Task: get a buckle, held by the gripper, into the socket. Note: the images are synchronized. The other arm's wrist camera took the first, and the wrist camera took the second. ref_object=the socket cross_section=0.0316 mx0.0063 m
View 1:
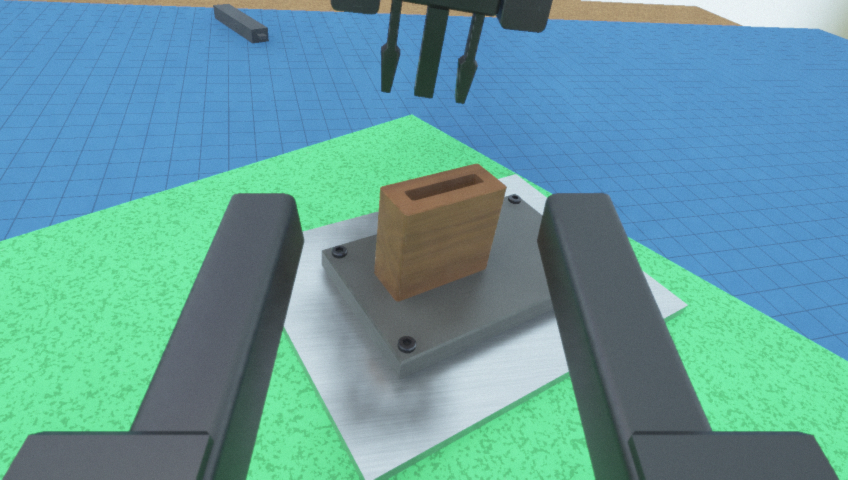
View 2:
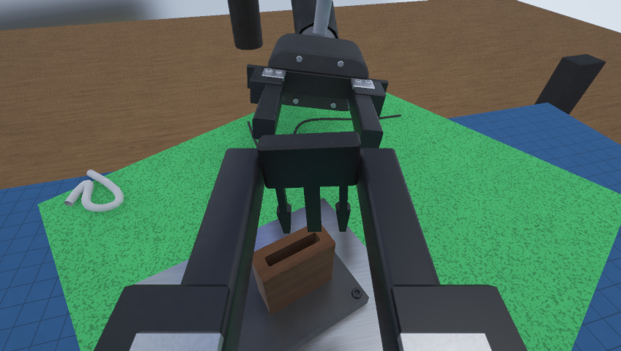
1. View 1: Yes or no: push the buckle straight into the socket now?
No. Swing the buckle's tail end 3 deg left, pivoting on its leading end. Roll it 31 deg counterclockwise, as seen from its tail end. Move the buckle 12.1 mm right and 6.8 mm towards the camera. Then guide it straight in.
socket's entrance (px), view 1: (445, 186)
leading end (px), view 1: (423, 94)
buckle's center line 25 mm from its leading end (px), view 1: (436, 16)
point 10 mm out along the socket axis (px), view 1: (449, 162)
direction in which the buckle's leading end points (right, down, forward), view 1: [-0.16, 0.75, 0.64]
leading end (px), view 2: (314, 227)
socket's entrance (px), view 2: (293, 248)
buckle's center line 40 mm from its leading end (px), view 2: (309, 157)
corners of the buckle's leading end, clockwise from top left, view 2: (284, 223), (345, 221), (346, 231), (283, 233)
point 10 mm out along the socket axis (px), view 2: (292, 238)
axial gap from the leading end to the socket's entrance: 30.0 mm
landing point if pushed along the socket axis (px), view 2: (314, 262)
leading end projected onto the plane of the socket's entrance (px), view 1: (413, 172)
